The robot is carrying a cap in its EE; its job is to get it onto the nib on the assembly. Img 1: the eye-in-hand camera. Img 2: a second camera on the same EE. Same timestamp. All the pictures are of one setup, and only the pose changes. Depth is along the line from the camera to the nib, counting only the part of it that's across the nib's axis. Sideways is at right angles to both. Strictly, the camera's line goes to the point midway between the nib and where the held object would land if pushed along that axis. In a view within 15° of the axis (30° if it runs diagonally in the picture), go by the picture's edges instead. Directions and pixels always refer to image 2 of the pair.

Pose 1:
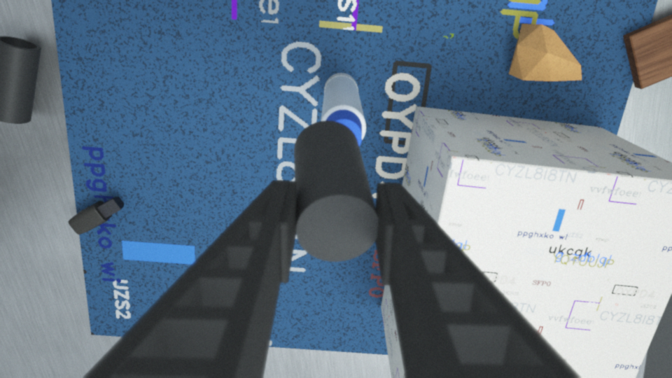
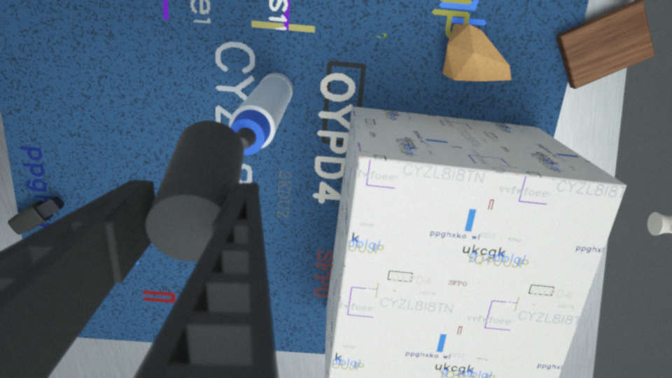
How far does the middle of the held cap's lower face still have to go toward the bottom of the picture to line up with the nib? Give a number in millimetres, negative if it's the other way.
+4.0
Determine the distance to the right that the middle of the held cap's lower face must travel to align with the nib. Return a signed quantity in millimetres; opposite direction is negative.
+5.9
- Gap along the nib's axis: 20.1 mm

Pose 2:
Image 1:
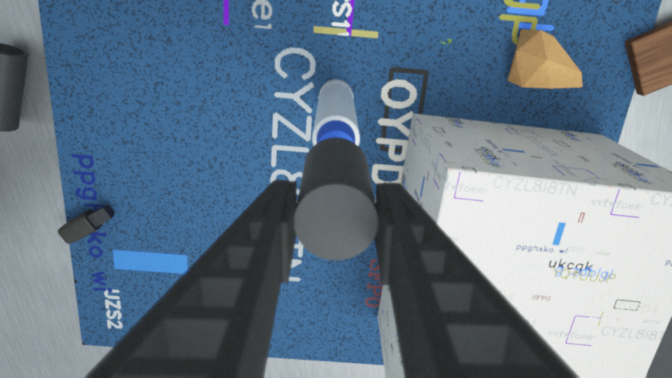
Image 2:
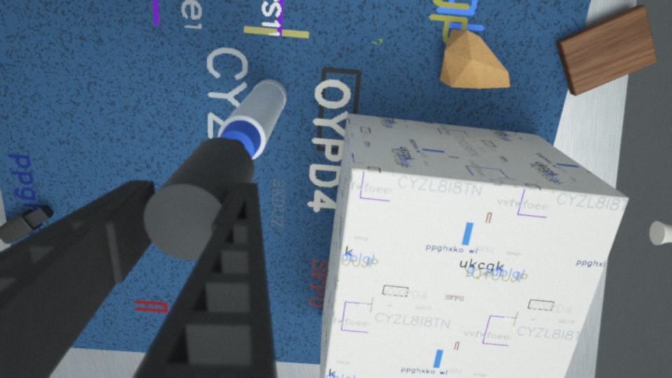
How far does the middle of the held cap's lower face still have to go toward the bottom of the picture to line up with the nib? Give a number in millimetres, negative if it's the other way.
0.0
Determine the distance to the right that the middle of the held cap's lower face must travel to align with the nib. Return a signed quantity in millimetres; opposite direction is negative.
0.0
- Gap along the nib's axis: 11.6 mm

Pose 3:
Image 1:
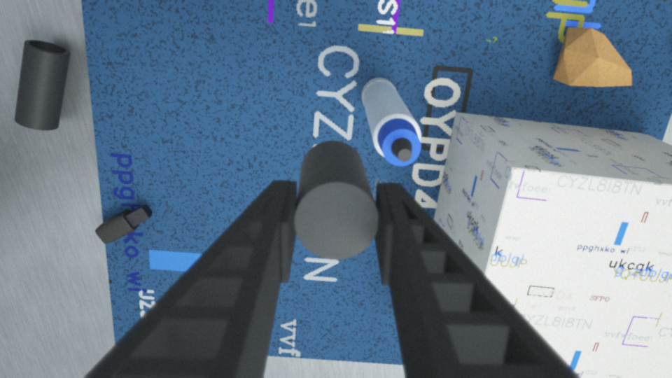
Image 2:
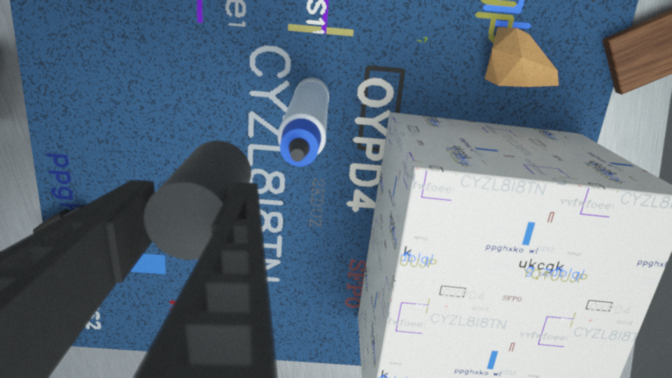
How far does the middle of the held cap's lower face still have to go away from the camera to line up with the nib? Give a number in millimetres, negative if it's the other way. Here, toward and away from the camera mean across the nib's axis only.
-13.1
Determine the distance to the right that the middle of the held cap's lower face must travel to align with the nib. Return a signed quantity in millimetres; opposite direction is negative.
+21.2
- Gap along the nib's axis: 9.4 mm

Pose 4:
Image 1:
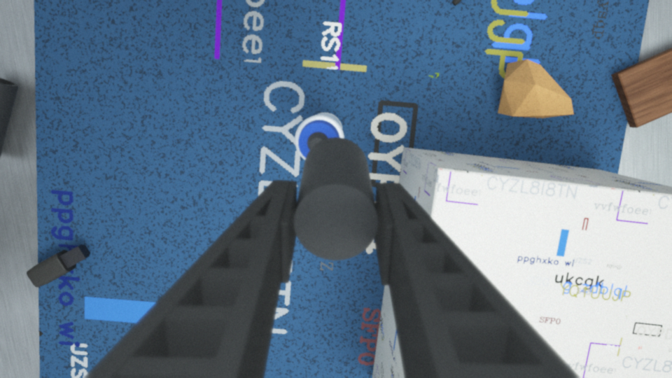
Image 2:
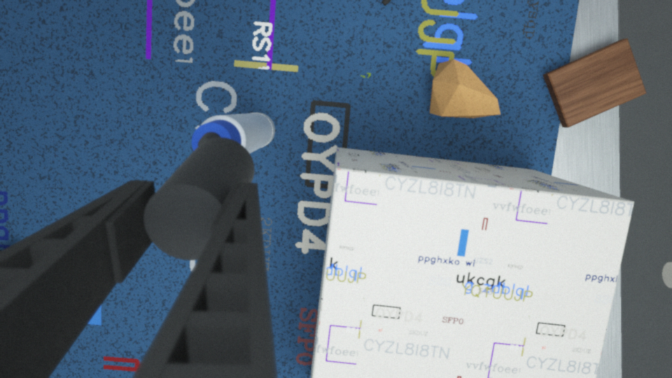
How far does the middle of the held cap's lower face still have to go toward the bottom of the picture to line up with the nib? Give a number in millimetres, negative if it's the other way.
-7.3
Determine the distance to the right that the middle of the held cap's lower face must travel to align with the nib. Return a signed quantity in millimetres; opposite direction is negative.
-6.2
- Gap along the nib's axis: 2.3 mm

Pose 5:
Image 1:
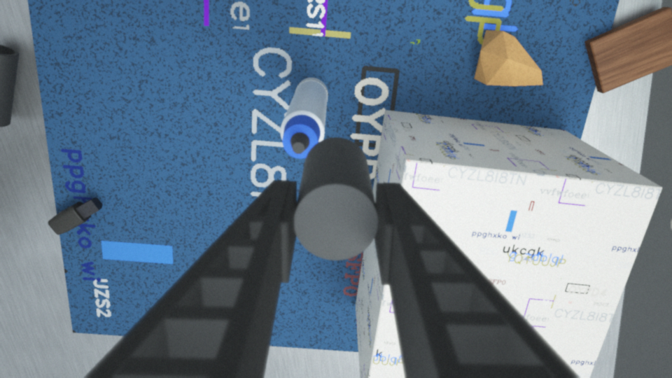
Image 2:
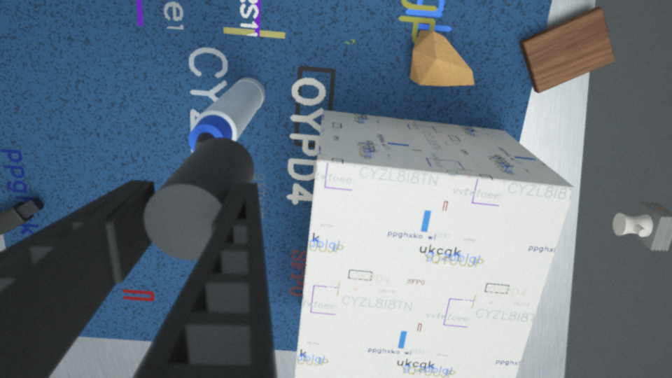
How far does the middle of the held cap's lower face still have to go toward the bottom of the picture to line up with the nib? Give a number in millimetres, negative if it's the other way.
+1.3
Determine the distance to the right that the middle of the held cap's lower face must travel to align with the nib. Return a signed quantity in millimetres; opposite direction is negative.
-14.1
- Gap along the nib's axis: 26.4 mm
